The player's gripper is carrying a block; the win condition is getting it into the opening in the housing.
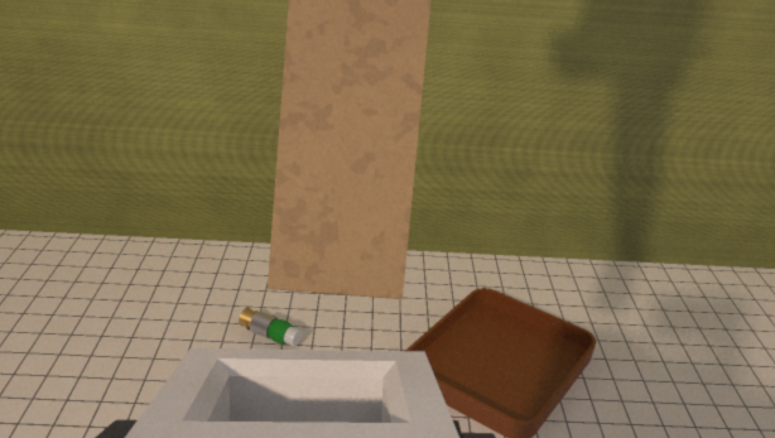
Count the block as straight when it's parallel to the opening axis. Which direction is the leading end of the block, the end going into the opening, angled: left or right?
left

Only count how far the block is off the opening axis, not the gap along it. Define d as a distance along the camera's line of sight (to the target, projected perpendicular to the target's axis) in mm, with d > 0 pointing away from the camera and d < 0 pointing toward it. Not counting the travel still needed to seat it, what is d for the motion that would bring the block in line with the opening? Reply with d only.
-5.3

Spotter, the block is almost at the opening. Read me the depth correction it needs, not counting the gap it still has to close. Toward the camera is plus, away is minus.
+5.3 mm

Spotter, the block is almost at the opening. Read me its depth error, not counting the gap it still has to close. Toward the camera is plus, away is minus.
-5.3 mm

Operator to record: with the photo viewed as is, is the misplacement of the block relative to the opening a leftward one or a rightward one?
Rightward

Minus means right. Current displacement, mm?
-3.7 mm

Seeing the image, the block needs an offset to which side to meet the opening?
The left

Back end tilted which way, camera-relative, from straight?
Away from the camera.

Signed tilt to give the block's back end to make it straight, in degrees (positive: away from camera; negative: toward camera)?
-7°
